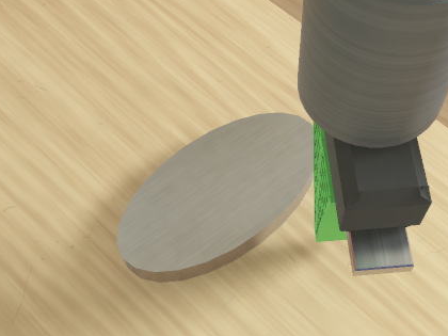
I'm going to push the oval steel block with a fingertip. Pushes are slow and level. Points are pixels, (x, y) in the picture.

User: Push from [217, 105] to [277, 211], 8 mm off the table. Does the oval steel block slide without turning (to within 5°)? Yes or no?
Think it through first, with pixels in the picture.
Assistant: In the picture, it goes mostly down.
The center of mass is at [222, 193].
The push's line passes right of the center of mass.
Pushing down, right of the center of mass, turns it clockwise.
Answer: No
